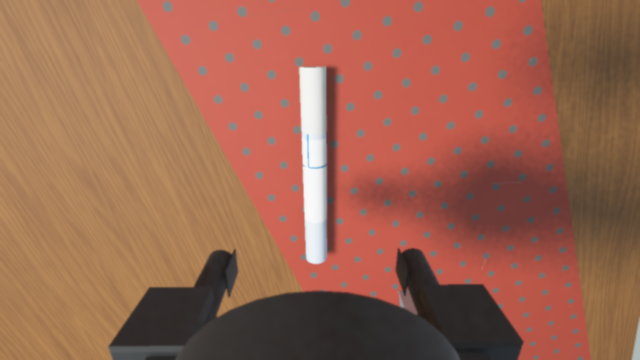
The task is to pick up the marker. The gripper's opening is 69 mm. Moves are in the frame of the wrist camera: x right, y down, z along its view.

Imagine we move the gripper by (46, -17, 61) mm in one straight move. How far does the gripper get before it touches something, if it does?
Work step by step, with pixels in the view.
Path of the gripper's tip: (316, 260) to (391, 208)
Height above the table: 100 mm to 38 mm
Nothing is in the way.
Answer: All the way

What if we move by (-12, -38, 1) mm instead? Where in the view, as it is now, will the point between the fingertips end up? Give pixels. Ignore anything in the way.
(290, 173)

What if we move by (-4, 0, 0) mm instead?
(306, 260)

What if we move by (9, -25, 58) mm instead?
(332, 196)

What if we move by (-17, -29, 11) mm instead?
(280, 193)

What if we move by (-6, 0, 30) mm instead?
(305, 245)

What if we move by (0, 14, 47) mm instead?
(317, 263)

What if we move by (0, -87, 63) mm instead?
(317, 97)

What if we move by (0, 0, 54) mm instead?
(317, 237)
